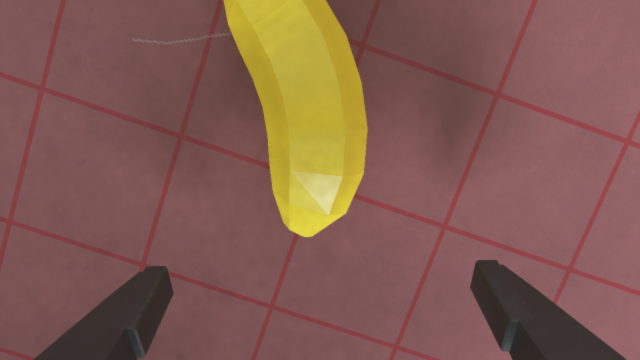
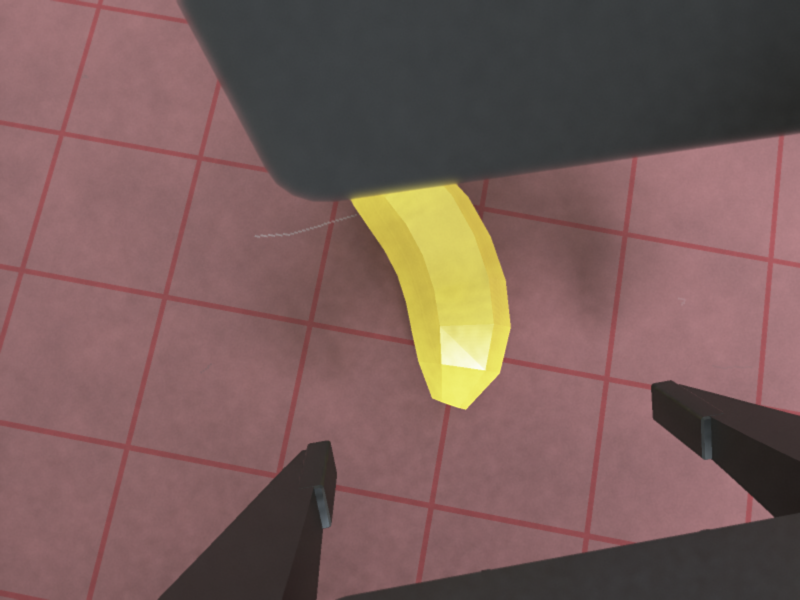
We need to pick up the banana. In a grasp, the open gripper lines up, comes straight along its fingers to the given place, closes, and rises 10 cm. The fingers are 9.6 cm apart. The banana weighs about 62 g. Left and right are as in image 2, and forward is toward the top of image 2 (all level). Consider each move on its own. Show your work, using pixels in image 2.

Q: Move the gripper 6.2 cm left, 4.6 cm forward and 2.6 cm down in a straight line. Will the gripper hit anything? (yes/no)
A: Path of the gripper's tip: [493, 429] to [303, 290]
Height above the table: 3.7 cm to 1.1 cm
After 5.3 cm, a finger hits the banana at [504, 323].
Answer: yes

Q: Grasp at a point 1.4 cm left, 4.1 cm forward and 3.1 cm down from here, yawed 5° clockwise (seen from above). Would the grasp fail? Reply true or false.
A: Open fingertips: [307, 316] and [566, 293]
Their height above the table: 0.6 cm
Way in: clear.
The fingers overlap it by 2.6 cm from their tips.
Width at the pads: 3.4 cm
Once gripped, the pads press on it head-on.
Weight: about 62 g
Center of mass: [434, 260]
The pads can hold that.
Answer: false
